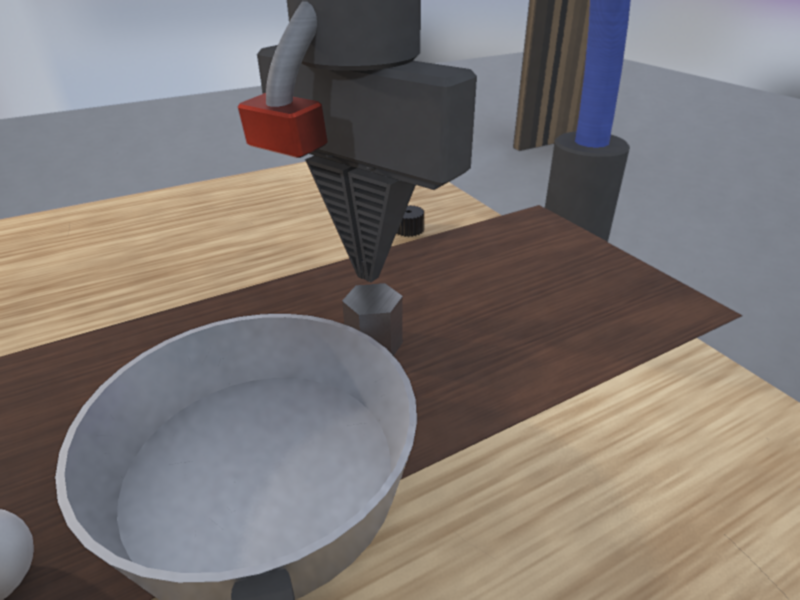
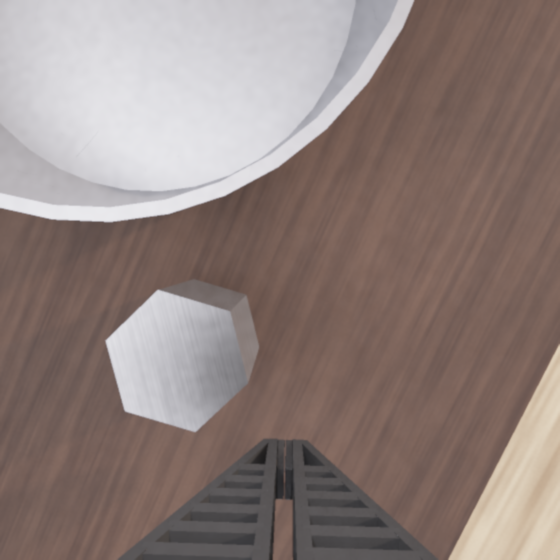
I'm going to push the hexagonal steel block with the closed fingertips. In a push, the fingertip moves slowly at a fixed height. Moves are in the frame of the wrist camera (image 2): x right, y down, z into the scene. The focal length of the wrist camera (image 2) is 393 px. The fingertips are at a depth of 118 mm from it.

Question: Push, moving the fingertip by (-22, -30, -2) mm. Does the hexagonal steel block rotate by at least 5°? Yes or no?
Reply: Yes

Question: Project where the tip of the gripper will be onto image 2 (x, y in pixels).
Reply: (210, 353)

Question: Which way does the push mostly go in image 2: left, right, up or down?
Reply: up
